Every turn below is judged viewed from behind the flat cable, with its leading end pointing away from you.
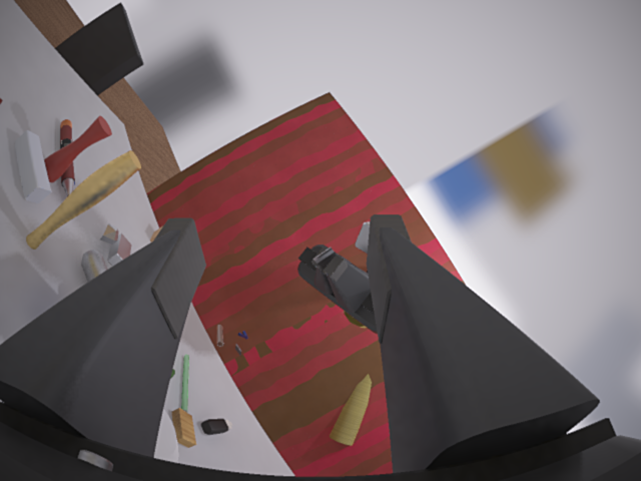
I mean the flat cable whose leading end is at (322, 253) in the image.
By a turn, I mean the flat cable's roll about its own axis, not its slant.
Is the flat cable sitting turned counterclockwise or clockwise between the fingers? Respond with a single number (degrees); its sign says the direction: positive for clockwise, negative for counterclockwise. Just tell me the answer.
-19.7
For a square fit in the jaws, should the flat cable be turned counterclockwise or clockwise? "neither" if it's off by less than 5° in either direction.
clockwise
